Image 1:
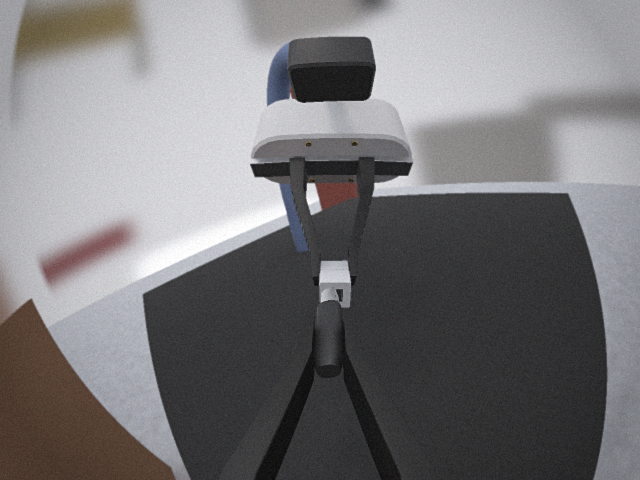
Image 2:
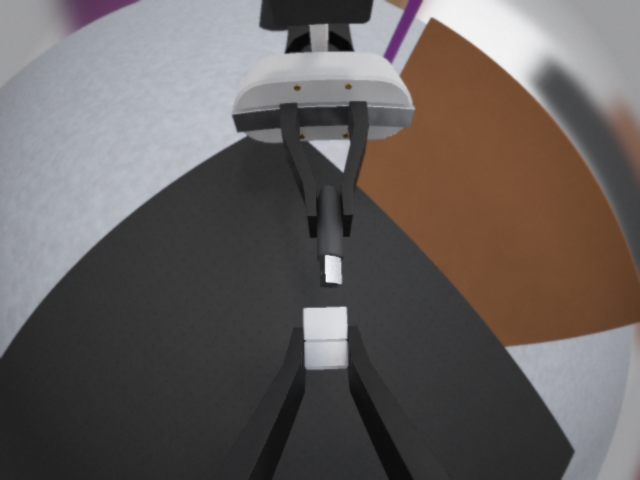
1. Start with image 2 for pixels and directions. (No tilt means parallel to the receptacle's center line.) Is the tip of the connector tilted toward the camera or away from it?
away
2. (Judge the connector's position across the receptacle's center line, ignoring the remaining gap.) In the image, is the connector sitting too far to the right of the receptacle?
Yes
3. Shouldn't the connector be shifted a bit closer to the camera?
No
